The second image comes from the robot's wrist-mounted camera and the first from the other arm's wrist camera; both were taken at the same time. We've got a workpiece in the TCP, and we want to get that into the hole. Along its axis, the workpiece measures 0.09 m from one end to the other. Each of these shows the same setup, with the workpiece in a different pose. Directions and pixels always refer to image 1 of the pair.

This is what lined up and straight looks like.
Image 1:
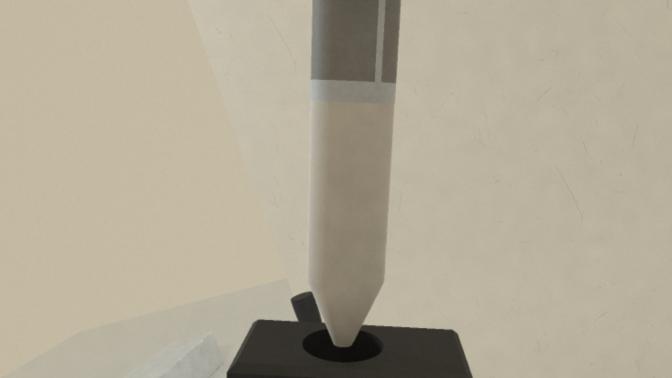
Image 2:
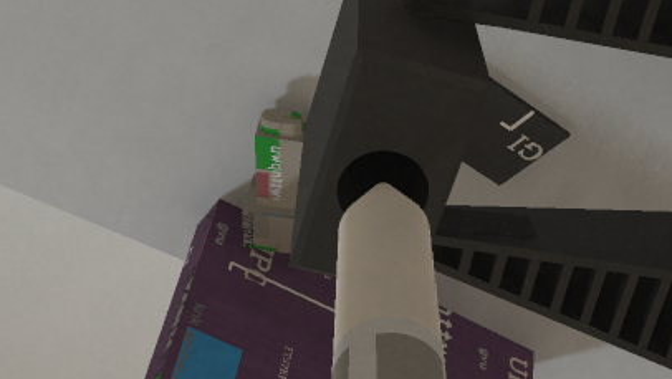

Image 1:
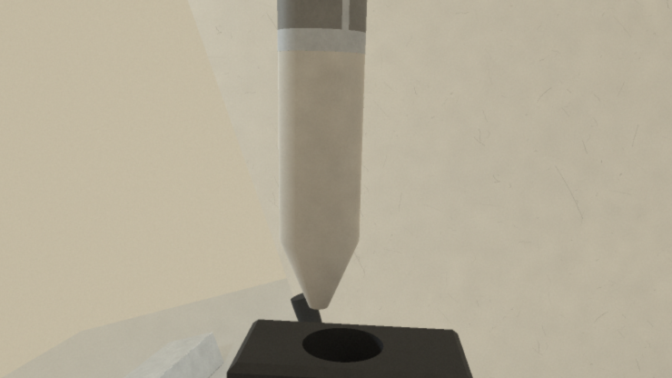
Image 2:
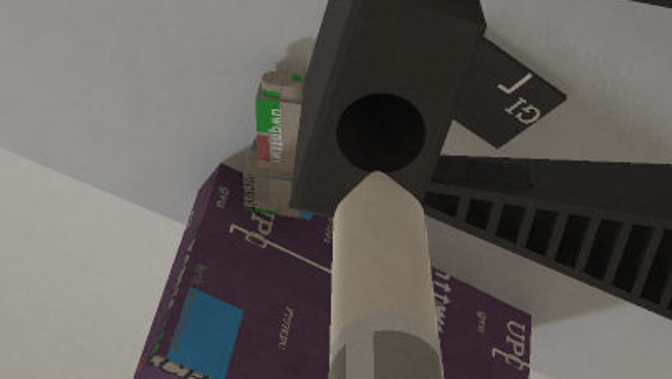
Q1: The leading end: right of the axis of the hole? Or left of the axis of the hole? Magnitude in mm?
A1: Left, 5 mm

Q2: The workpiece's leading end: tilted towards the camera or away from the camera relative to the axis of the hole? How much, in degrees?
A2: Away, 1°

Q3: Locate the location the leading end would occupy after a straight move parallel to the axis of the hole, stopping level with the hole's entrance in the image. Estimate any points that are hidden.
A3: (317, 344)

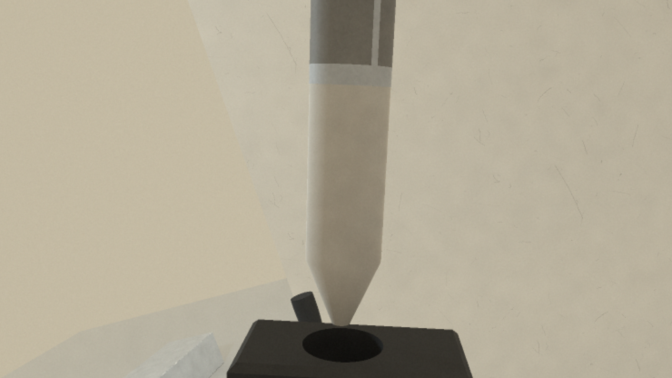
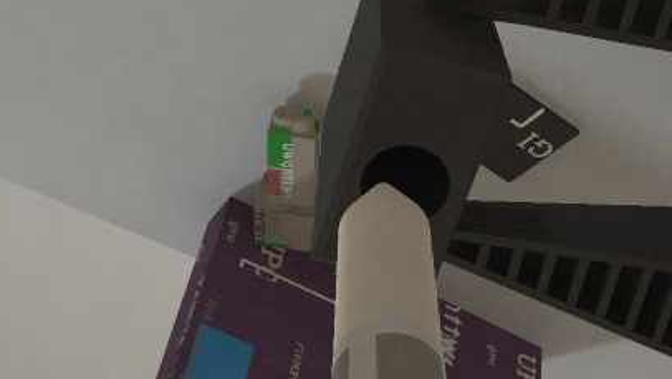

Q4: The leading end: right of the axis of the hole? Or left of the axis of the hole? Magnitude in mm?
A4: Left, 1 mm

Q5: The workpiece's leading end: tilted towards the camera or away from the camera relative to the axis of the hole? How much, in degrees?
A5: 0°

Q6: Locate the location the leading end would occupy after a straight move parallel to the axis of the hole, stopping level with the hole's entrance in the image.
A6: (340, 335)
